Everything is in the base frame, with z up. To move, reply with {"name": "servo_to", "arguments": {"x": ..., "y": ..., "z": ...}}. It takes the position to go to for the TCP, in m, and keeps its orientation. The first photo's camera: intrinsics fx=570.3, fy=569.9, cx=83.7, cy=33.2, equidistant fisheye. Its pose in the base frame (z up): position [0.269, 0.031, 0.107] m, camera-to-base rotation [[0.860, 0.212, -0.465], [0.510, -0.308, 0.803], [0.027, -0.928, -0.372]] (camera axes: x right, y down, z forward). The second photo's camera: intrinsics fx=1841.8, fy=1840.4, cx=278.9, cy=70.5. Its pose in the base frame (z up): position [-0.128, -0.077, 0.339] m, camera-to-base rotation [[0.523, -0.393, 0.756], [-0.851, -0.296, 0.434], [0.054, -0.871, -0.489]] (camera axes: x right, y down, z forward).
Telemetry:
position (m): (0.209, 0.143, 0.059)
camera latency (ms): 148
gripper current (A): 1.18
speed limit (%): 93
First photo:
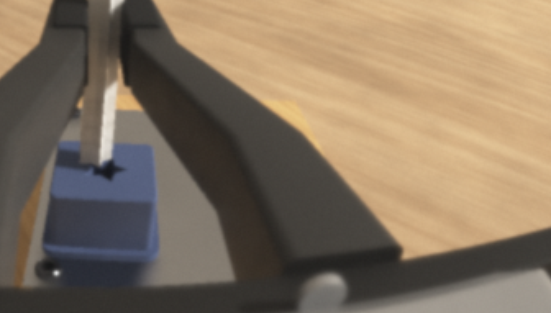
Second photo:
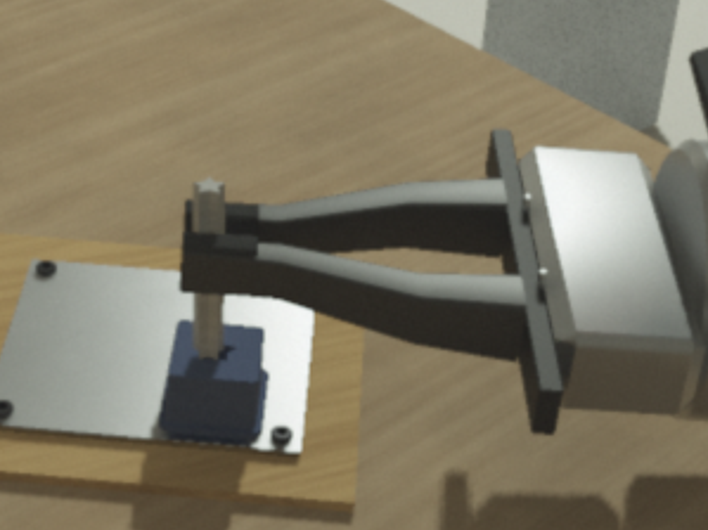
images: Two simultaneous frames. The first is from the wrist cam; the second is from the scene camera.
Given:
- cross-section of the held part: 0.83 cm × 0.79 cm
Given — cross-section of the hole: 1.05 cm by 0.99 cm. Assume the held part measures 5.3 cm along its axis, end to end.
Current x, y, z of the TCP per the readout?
(0.209, 0.143, 0.059)
